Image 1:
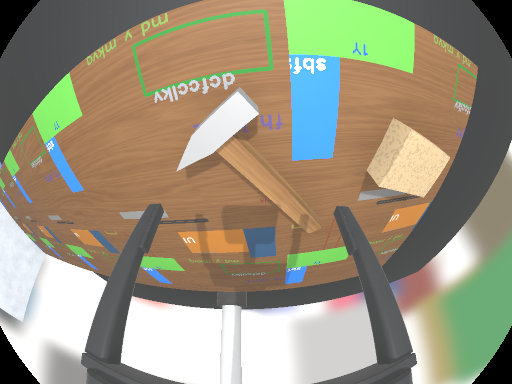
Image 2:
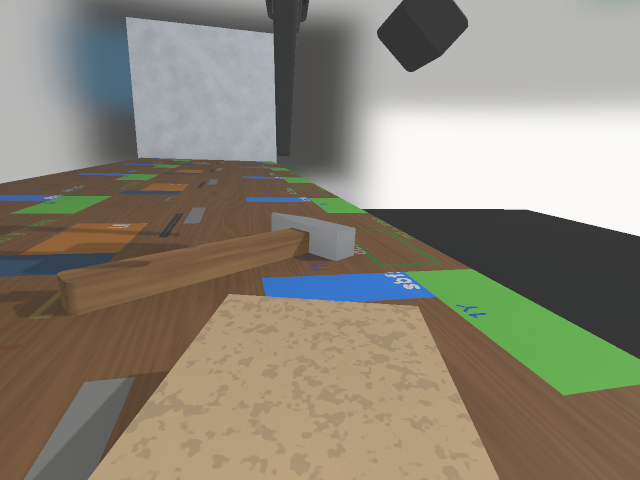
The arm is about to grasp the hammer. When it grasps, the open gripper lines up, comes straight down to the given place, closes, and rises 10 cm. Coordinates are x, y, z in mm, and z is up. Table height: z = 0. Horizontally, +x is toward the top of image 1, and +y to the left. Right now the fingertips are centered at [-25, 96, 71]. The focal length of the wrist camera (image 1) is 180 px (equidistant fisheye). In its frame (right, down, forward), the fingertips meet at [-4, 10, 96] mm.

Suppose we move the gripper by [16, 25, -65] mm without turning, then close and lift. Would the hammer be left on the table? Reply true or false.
false

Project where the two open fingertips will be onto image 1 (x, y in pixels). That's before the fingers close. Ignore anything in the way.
[161, 137] and [281, 135]

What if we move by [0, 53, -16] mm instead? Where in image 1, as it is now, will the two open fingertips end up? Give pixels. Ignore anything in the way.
[113, 190] and [243, 192]

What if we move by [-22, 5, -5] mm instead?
[170, 223] and [315, 225]

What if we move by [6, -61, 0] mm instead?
[269, 198] and [407, 198]

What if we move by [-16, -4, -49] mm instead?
[194, 177] and [314, 179]

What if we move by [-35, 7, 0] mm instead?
[172, 240] and [310, 243]

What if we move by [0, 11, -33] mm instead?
[165, 174] and [305, 175]

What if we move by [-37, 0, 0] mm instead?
[181, 242] and [318, 243]

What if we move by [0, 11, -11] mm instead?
[154, 194] and [313, 197]
